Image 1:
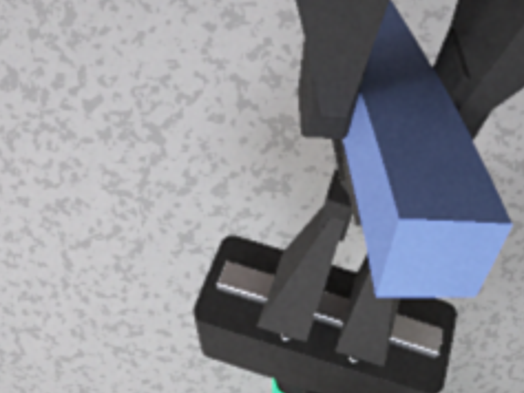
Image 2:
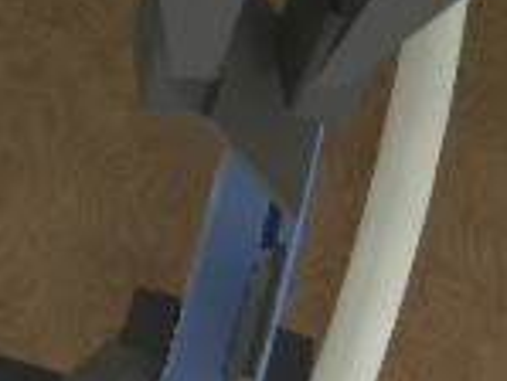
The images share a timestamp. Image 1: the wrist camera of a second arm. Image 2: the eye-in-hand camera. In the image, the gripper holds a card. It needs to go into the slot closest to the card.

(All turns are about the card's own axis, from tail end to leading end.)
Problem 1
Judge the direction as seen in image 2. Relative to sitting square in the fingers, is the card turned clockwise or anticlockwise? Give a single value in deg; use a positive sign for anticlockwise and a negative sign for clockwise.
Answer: -24
